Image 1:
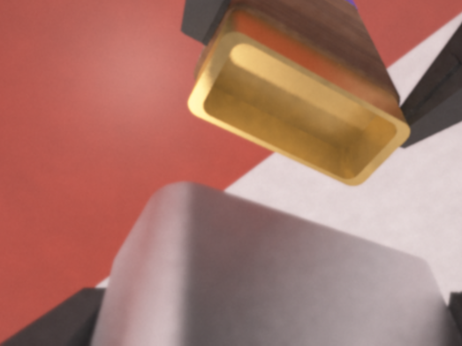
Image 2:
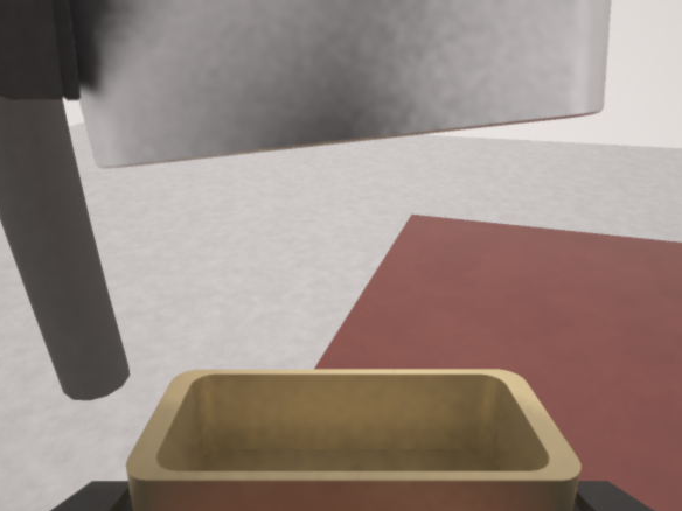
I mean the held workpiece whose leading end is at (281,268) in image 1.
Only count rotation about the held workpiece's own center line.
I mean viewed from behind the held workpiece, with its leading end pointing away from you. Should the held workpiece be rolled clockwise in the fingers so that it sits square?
No
